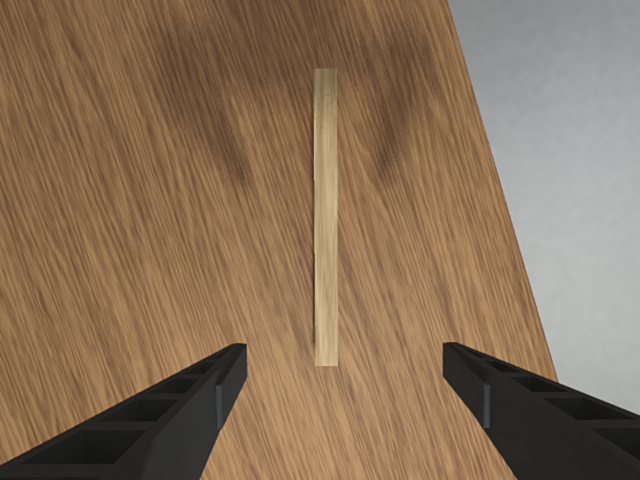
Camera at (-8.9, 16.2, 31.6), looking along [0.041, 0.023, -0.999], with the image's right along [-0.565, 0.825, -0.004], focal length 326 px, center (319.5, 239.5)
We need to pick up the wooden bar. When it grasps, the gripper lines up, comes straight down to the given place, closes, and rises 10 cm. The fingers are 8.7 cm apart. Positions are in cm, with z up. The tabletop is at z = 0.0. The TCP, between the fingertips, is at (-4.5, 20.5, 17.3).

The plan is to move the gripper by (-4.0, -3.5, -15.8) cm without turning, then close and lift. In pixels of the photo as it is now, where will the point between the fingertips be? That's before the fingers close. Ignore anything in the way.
(326, 233)

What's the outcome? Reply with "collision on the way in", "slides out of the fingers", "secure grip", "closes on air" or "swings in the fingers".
secure grip
